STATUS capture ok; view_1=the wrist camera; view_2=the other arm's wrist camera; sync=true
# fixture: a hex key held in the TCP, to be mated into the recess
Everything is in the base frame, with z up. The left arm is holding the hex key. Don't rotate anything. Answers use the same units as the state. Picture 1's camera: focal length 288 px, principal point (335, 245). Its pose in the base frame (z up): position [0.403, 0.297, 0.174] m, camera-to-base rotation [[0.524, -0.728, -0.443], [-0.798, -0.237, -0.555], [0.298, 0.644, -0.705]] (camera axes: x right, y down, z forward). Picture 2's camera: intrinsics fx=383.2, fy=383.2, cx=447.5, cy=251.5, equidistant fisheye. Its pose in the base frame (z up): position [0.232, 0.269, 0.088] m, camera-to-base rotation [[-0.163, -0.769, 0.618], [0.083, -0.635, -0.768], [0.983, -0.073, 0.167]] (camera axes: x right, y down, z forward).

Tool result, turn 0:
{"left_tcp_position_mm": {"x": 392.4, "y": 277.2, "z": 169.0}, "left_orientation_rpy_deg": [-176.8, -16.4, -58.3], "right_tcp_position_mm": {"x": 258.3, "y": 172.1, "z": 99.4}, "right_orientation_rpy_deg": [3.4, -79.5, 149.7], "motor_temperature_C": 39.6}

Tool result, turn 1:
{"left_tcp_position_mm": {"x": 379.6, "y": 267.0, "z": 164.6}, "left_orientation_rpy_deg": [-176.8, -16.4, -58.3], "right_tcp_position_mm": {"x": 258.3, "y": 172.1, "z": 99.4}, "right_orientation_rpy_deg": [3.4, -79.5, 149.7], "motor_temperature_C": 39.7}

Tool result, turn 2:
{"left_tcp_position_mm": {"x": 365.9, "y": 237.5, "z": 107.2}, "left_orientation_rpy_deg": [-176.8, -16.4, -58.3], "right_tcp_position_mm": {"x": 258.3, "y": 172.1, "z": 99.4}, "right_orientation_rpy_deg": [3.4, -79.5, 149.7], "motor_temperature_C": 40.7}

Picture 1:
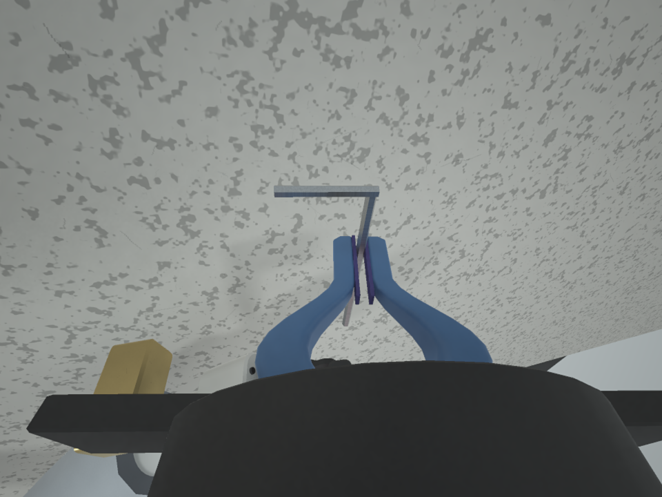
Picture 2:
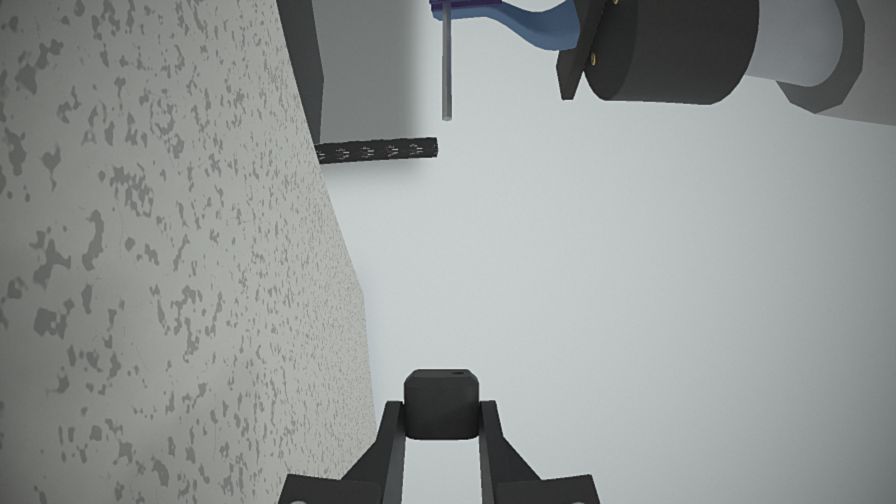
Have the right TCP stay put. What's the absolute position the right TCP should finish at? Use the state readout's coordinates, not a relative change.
{"x": 258.3, "y": 172.1, "z": 99.4}
